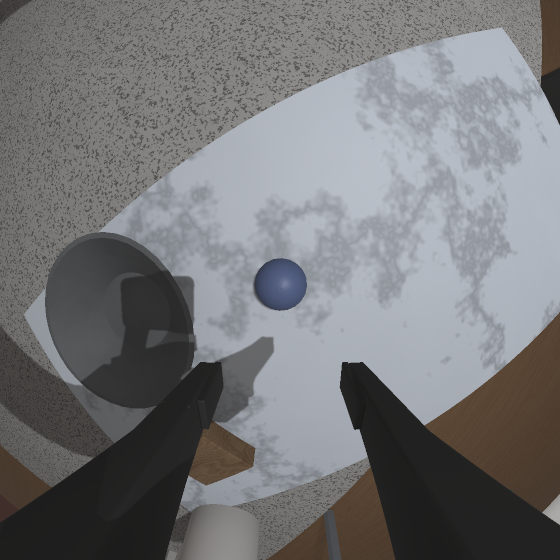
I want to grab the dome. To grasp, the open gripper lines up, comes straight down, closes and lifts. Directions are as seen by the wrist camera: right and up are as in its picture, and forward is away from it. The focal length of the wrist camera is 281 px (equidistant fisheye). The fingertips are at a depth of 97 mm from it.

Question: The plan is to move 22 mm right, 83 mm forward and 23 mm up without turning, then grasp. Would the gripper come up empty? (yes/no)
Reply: yes
